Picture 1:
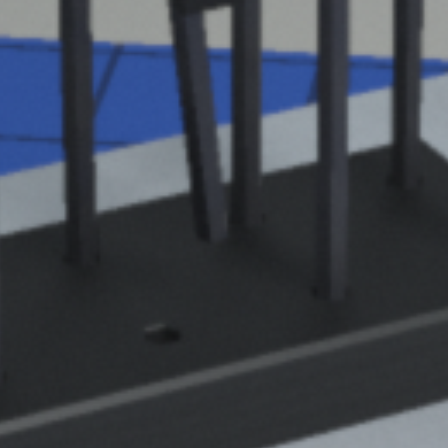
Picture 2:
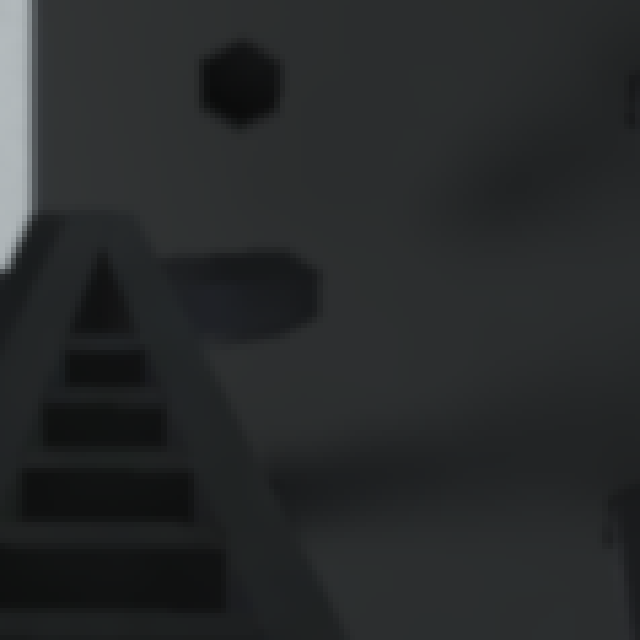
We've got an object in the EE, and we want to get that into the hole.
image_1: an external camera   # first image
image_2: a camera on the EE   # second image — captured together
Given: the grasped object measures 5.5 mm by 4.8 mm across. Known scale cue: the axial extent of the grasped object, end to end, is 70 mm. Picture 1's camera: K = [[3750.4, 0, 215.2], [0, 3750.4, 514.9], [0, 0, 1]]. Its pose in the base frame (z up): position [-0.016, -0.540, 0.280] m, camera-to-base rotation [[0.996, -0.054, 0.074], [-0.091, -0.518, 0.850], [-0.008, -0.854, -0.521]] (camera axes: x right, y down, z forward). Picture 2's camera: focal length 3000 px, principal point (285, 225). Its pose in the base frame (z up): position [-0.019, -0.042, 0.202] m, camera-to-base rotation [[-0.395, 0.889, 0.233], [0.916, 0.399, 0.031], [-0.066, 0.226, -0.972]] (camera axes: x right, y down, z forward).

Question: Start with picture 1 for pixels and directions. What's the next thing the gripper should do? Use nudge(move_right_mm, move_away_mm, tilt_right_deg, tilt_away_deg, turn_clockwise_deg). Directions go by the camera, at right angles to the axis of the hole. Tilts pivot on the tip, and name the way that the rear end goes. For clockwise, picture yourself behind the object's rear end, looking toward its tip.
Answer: nudge(-7.8, -8.3, 5, 17, 1)
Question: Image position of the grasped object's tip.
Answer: (212, 232)
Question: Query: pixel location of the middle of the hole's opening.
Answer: (162, 334)
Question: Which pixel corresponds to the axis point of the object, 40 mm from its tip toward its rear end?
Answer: (188, 32)
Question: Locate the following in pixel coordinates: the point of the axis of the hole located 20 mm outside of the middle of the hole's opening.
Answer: (160, 216)
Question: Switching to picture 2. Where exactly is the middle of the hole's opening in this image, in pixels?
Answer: (242, 85)
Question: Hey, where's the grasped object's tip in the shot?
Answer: (285, 292)
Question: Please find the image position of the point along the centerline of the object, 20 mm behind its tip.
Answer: (185, 304)
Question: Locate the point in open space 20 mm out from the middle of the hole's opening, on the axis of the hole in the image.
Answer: (215, 146)
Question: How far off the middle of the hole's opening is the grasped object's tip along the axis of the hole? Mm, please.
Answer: 12.9 mm
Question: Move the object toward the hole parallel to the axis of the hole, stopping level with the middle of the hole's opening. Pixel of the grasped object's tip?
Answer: (297, 244)
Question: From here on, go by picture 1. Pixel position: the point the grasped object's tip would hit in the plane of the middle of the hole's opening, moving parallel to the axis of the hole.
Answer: (212, 307)
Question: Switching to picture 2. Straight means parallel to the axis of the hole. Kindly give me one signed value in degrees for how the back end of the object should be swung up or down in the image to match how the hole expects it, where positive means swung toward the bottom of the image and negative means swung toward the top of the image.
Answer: +12°
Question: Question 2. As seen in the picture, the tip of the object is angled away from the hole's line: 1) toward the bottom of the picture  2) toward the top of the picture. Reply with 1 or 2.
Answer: 1
